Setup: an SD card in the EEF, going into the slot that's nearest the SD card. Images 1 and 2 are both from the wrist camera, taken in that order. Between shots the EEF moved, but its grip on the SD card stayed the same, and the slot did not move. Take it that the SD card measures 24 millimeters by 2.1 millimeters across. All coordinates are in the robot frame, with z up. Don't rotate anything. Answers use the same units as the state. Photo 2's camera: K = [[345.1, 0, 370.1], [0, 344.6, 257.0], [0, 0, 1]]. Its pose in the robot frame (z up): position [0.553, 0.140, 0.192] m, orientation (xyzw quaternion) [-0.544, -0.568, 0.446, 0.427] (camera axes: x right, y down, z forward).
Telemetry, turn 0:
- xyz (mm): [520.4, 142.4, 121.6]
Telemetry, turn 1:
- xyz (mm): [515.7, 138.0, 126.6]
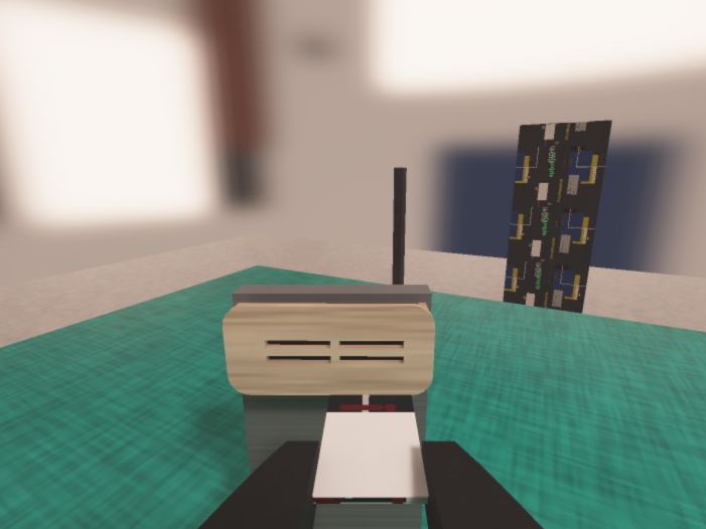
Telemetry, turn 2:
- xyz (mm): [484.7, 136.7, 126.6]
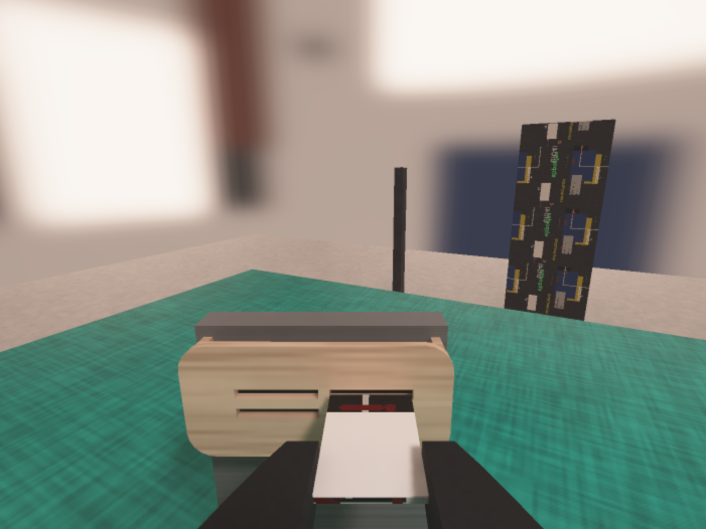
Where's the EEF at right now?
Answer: [484.7, 136.7, 126.6]
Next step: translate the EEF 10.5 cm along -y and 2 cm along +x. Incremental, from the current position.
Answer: [20.0, -105.0, 0.0]
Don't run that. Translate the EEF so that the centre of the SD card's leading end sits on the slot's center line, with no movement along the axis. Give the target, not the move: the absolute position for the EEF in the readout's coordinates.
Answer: [484.7, 137.0, 126.7]
